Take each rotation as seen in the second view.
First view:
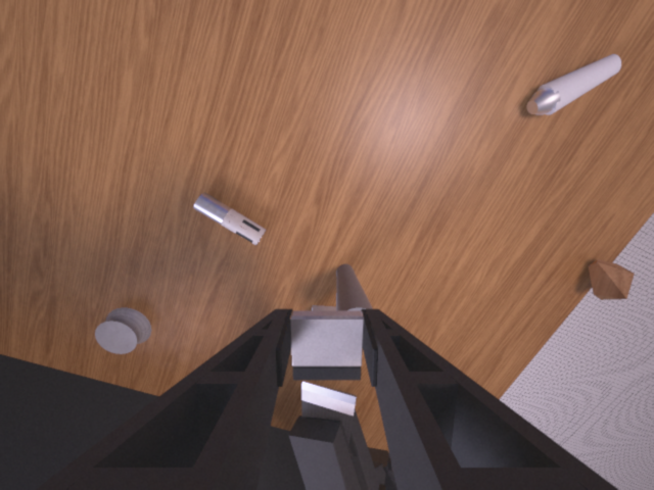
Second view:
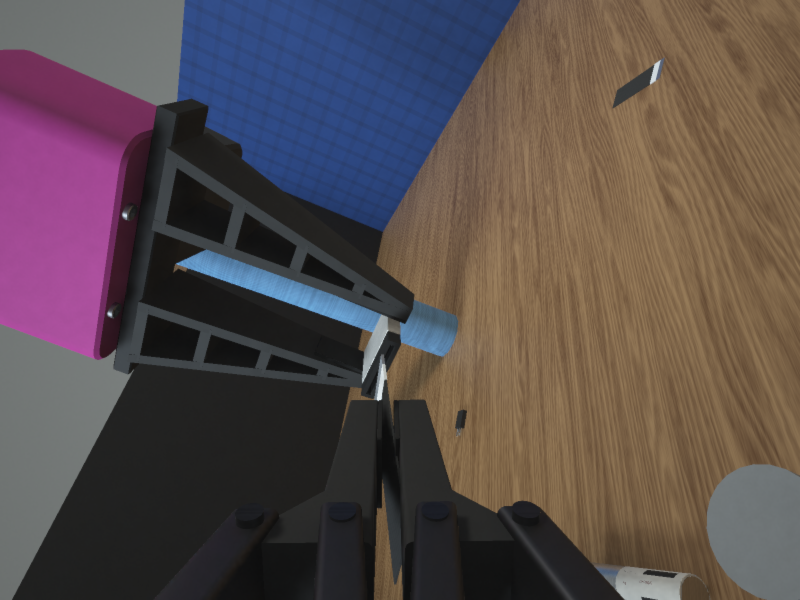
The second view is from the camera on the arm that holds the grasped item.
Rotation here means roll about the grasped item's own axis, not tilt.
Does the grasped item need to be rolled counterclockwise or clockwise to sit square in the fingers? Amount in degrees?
Counterclockwise, 7°
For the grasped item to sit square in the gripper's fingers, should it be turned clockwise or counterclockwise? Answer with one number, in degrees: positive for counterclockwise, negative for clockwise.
+7
